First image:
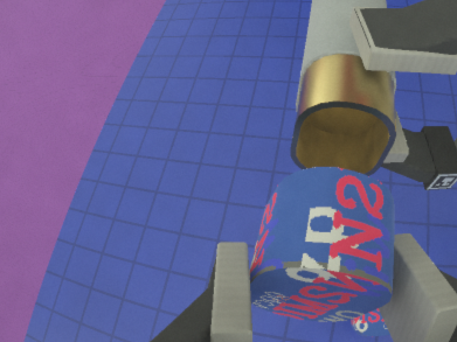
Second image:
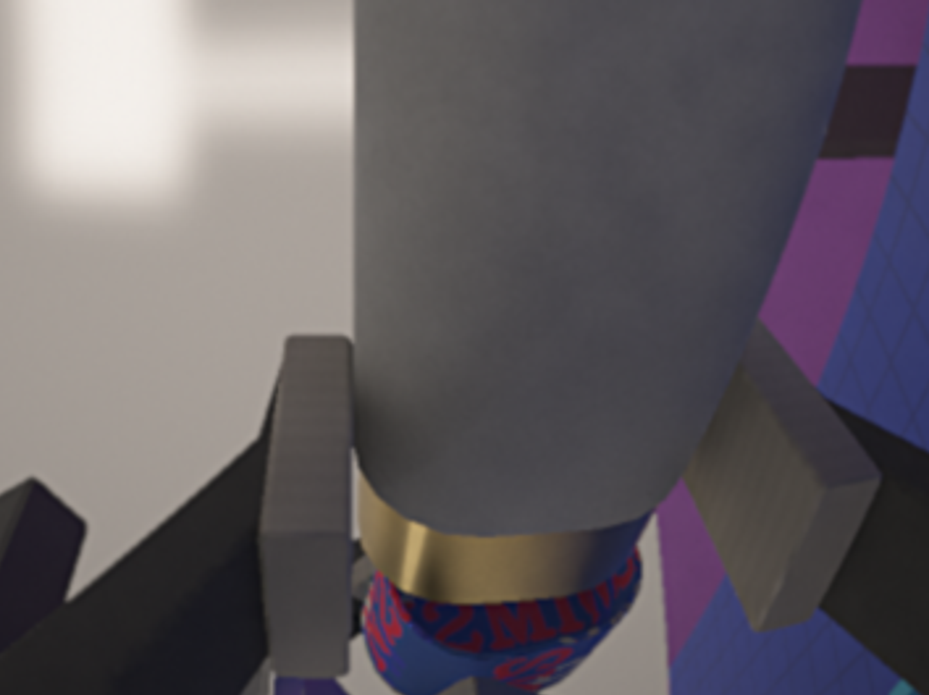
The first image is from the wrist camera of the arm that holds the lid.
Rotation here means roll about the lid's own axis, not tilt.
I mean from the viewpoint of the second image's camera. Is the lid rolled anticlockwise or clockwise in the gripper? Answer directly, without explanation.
Anticlockwise
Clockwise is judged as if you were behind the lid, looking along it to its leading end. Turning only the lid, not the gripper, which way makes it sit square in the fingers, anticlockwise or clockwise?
Anticlockwise
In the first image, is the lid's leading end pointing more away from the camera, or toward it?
Away
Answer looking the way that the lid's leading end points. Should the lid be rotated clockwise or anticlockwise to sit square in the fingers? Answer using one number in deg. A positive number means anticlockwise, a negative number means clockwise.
+12
